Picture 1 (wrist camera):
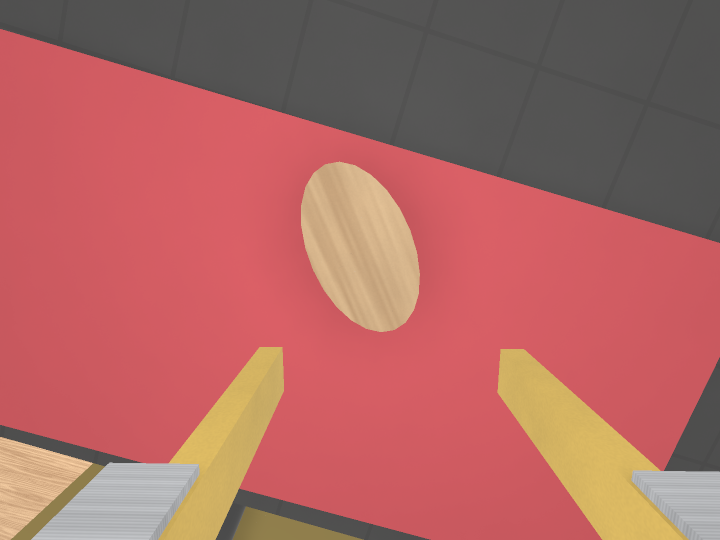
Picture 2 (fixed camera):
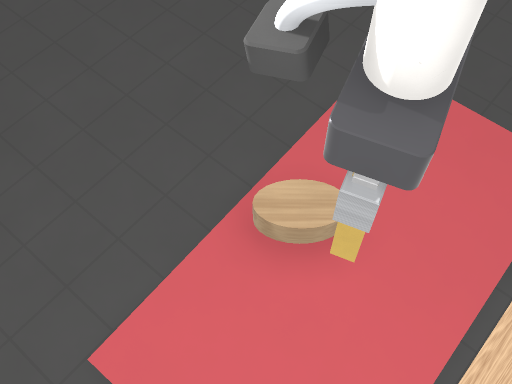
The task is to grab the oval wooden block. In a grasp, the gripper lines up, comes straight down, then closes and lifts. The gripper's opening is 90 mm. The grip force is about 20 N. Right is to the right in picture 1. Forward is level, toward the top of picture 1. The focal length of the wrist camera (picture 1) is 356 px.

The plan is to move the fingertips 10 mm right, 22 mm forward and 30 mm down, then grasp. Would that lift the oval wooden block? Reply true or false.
false

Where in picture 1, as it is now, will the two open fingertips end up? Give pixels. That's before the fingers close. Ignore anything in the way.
(317, 300) and (500, 301)

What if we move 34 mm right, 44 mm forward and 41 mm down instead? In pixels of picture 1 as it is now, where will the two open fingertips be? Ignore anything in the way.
(364, 252) and (540, 252)
